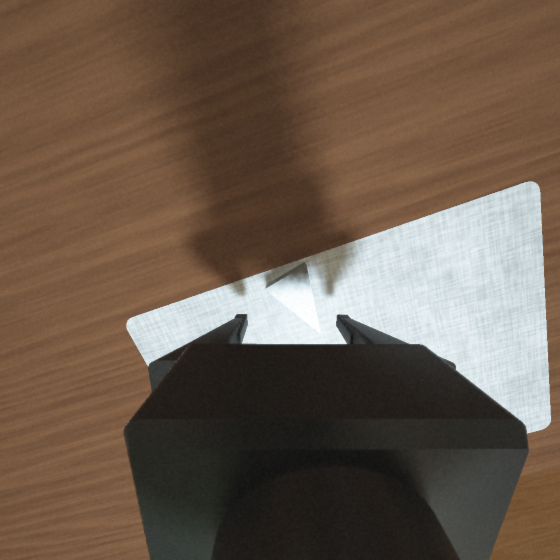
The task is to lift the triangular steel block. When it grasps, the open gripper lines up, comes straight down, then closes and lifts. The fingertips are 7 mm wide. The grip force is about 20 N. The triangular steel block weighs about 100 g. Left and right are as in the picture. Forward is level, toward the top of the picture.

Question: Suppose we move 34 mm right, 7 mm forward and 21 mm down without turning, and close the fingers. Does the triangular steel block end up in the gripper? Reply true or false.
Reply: false

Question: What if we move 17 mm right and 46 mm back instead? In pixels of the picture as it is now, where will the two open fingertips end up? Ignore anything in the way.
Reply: [272, 376] and [354, 376]

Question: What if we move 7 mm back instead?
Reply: [248, 328] and [335, 328]

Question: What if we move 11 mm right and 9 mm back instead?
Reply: [262, 330] and [349, 331]

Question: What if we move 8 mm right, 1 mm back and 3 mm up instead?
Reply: [258, 323] and [348, 323]
